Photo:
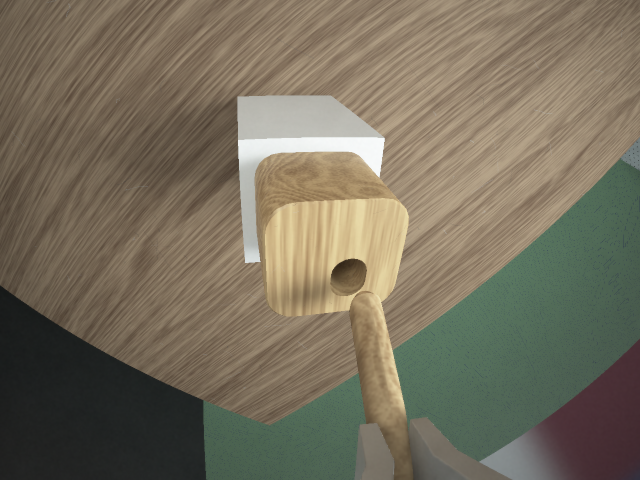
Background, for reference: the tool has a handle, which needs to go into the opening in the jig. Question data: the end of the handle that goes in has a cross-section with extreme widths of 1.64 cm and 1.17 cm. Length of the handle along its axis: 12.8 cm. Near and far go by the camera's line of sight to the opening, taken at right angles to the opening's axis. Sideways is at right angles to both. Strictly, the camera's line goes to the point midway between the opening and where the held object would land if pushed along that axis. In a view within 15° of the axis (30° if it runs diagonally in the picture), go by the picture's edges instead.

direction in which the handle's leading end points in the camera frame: [-0.07, -0.65, 0.75]
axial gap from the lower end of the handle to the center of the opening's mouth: 0.0103 m
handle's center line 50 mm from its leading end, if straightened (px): [410, 404]
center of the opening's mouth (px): [348, 278]
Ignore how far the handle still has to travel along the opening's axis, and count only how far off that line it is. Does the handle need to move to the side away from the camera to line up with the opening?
No
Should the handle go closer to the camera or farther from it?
Closer
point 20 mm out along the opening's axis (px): [363, 311]
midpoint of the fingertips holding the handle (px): [390, 451]
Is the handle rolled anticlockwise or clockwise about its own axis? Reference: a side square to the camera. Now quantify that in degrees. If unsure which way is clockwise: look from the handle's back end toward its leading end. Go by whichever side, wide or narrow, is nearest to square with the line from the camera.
clockwise, 16°
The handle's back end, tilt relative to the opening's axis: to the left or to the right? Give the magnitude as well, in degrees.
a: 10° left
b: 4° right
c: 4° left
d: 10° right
a
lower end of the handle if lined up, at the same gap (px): [355, 294]
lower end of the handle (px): [363, 298]
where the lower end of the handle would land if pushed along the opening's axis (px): [355, 282]
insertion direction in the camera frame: [-0.21, -0.55, 0.81]
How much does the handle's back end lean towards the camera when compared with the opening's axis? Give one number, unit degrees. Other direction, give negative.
-4
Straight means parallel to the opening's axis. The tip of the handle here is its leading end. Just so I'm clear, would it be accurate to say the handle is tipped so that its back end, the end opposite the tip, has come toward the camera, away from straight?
No
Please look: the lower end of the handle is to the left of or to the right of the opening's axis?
right
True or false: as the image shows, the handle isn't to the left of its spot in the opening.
True
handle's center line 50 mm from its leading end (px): [385, 416]
